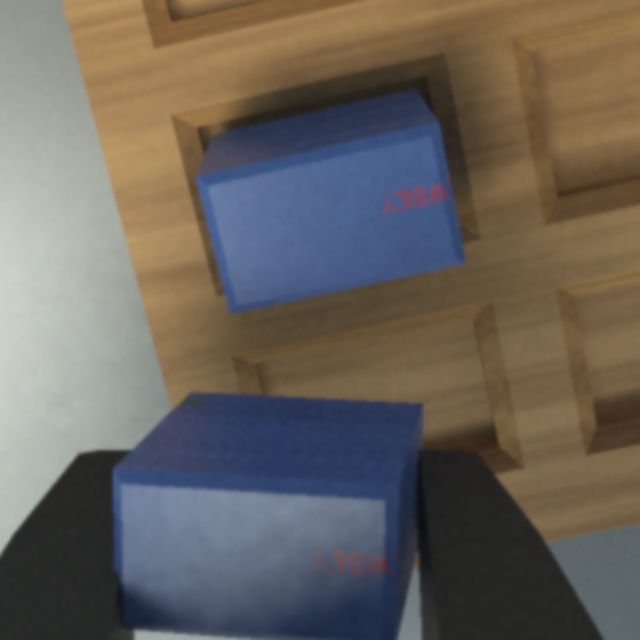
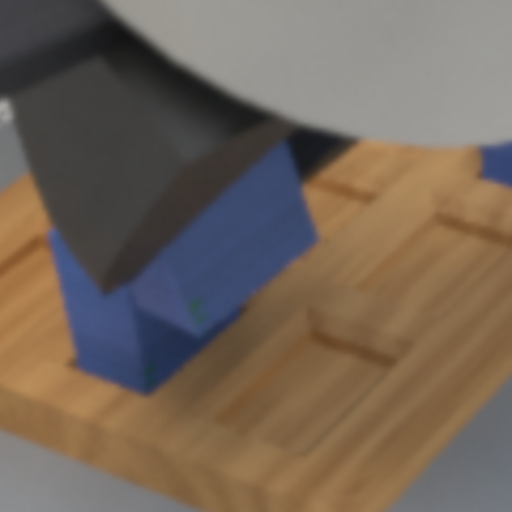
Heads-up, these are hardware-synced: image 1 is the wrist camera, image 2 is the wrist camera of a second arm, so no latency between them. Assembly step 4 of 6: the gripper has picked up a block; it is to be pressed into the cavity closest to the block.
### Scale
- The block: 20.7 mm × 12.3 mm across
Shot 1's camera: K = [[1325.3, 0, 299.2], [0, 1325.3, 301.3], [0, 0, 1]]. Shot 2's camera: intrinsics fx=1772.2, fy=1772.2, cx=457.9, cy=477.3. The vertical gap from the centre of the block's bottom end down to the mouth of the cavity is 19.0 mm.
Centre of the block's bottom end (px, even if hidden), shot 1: (306, 462)
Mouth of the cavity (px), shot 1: (379, 412)
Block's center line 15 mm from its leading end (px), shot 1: (275, 518)
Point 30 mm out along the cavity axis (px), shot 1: (400, 543)
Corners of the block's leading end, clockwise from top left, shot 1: (202, 399), (413, 410), (411, 525), (203, 512)
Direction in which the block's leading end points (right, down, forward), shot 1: [0.17, -0.18, 0.97]
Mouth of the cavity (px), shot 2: (304, 377)
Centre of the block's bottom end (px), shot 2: (231, 277)
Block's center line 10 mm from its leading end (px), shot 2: (205, 214)
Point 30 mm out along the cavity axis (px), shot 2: (280, 184)
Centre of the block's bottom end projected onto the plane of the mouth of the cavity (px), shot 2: (249, 396)
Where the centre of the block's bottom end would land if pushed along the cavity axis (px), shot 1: (305, 389)
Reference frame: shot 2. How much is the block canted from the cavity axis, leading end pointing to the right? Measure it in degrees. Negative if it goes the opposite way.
11
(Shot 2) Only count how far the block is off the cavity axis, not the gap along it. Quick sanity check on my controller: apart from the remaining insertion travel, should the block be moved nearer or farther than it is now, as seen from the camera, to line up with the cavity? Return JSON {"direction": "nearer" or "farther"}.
{"direction": "farther"}
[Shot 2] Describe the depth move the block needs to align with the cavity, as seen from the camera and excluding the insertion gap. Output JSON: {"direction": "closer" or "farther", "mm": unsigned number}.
{"direction": "farther", "mm": 2.6}
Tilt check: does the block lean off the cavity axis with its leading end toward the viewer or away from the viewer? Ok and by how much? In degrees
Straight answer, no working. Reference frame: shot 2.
Away, 1°
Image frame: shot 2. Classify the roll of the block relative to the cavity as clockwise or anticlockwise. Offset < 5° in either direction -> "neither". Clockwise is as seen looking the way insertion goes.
Clockwise
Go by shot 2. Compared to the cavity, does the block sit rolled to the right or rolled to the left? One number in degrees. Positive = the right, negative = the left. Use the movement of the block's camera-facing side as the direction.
-13
